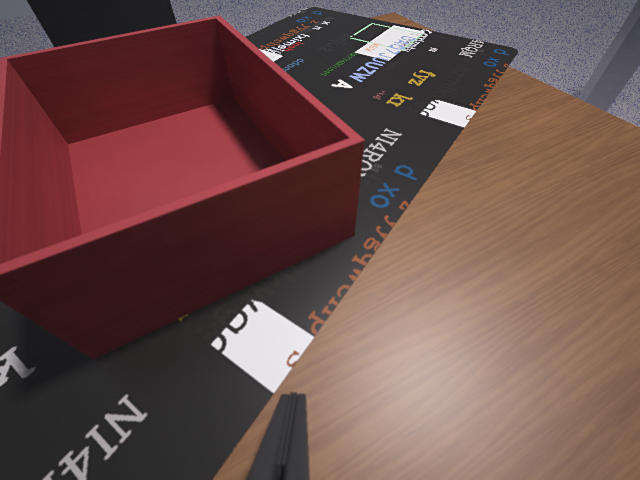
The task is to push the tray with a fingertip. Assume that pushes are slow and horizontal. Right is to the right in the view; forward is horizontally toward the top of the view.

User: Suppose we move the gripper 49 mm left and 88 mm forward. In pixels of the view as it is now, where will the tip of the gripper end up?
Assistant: (204, 214)

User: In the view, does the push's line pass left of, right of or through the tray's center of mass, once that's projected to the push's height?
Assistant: Through it

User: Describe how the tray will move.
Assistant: It slides along with almost no turn.

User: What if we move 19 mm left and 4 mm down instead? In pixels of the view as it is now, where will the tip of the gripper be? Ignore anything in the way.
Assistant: (239, 409)
